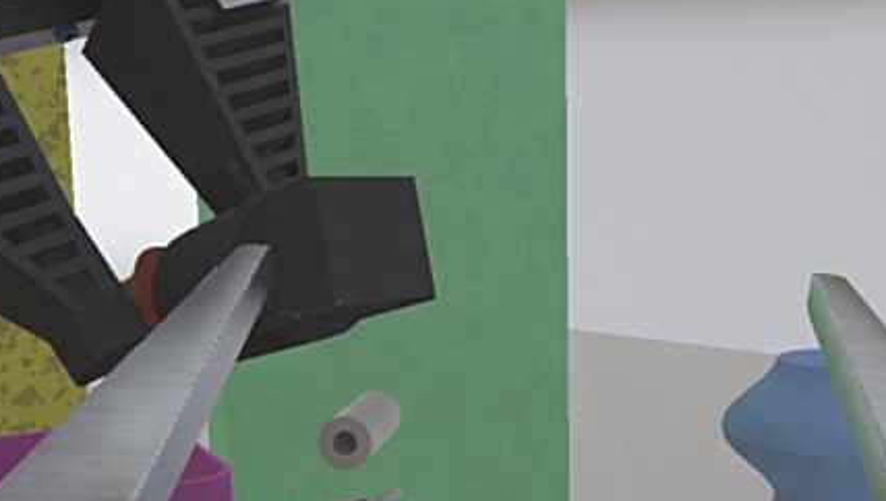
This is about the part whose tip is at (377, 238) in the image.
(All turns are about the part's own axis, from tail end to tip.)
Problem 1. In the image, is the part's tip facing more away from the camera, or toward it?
Toward
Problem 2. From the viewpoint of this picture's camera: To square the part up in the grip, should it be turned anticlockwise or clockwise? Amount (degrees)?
17° anticlockwise
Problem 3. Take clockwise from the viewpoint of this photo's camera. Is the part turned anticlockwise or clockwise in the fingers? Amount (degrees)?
17° clockwise
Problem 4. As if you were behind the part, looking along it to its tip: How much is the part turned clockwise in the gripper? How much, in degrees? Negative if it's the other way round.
-17
